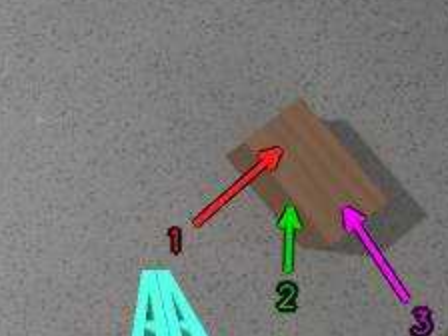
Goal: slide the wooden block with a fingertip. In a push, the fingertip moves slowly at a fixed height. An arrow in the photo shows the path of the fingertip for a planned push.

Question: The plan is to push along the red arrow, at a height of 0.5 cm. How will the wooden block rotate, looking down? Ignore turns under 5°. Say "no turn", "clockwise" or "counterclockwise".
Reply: clockwise
